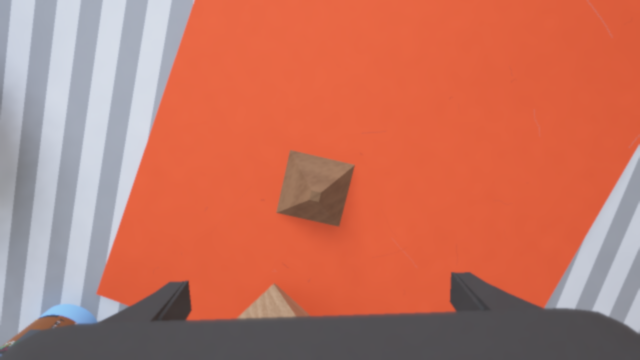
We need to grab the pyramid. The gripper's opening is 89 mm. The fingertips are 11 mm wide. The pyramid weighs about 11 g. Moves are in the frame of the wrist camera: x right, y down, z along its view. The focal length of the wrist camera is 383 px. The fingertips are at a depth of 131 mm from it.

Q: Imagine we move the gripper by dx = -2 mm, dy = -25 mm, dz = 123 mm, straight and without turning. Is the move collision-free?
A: Yes

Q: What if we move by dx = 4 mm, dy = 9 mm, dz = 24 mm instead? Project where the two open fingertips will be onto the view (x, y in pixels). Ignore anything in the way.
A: (219, 298) and (439, 291)

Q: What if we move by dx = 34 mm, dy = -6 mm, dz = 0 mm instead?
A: (289, 278) and (548, 270)

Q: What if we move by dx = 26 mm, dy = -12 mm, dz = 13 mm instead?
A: (271, 253) and (507, 246)
